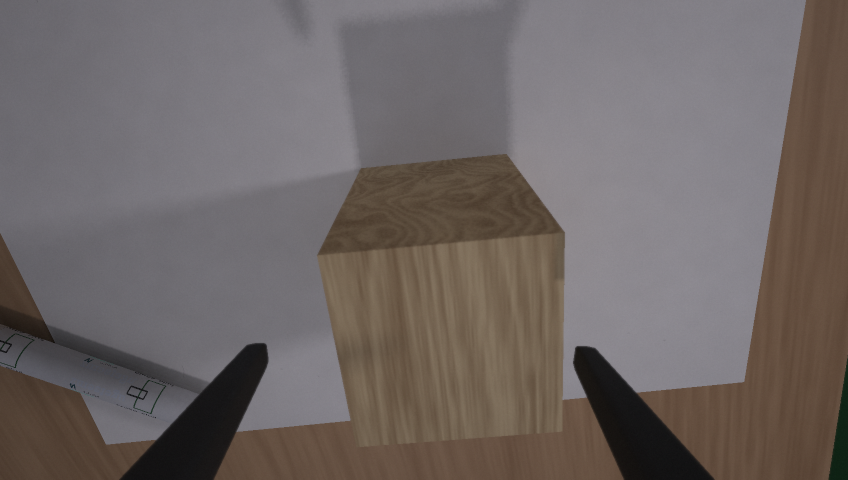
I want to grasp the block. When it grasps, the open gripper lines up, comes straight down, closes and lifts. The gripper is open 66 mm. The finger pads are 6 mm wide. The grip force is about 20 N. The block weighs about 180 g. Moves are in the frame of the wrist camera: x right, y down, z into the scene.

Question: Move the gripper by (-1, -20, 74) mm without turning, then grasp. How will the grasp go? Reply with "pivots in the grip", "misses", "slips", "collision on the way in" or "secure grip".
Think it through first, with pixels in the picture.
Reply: Open fingertips: (329, 250) and (507, 252)
Their height above the table: 27 mm
Way in: a finger hits the block at (544, 335).
Answer: collision on the way in
